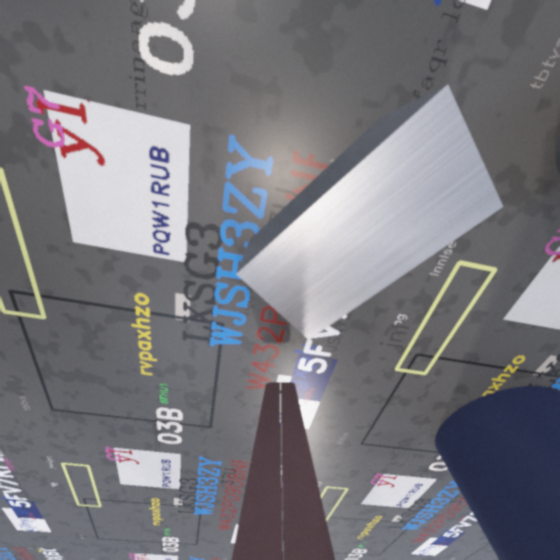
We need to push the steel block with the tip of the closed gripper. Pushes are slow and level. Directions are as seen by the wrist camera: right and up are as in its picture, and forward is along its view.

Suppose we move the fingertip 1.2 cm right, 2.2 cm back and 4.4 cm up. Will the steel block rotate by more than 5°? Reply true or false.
false

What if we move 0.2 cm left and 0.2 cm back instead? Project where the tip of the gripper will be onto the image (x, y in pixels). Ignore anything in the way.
(275, 387)

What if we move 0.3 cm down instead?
(280, 393)

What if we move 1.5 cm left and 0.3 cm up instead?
(246, 377)

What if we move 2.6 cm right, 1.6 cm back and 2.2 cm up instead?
(349, 344)

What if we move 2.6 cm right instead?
(338, 384)
